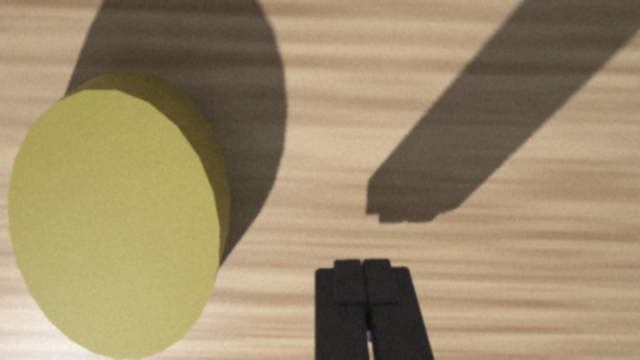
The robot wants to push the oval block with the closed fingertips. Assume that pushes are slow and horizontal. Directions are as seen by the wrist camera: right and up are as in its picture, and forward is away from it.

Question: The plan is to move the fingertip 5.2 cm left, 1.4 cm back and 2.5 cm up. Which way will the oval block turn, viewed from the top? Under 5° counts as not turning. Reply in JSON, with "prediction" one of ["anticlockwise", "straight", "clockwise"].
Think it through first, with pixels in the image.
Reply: The push goes from (361, 278) to (139, 183).
In the image, it goes mostly left.
The center of mass is at (127, 228). Projected to the push's height, it's at (122, 236).
The push's line passes above the center of mass.
Pushing left, above the center of mass, turns it counterclockwise.
Answer: {"prediction": "anticlockwise"}
